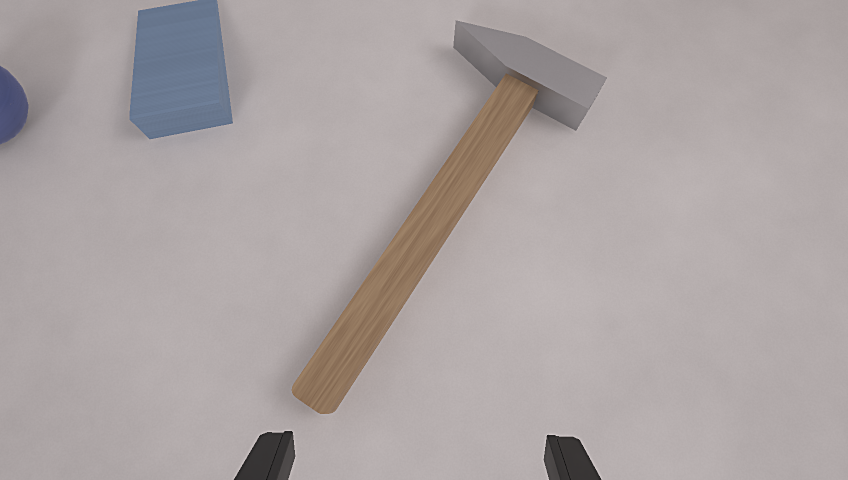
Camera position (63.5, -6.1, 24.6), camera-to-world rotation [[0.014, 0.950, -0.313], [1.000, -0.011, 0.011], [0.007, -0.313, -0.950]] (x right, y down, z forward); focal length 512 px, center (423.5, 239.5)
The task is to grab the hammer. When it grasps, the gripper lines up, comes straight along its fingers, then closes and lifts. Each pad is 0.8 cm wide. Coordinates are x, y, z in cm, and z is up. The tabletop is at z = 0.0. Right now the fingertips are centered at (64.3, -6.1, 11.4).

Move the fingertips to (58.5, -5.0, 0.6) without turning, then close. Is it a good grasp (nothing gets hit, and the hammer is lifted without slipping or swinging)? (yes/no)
no

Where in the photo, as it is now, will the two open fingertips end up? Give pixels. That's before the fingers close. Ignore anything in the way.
(378, 296) and (505, 298)

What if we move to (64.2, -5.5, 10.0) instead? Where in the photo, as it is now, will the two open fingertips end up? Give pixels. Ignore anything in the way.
(330, 434) and (557, 437)

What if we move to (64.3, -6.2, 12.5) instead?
(280, 446) and (554, 450)

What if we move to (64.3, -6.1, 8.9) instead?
(314, 437) and (525, 440)

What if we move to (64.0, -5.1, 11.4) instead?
(337, 429) and (585, 432)

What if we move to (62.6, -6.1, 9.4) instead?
(314, 374) and (523, 377)

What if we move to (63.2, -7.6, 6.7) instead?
(285, 398) and (465, 400)

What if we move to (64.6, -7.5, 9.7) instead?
(256, 450) and (479, 453)

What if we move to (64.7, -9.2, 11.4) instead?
(163, 462) and (416, 466)
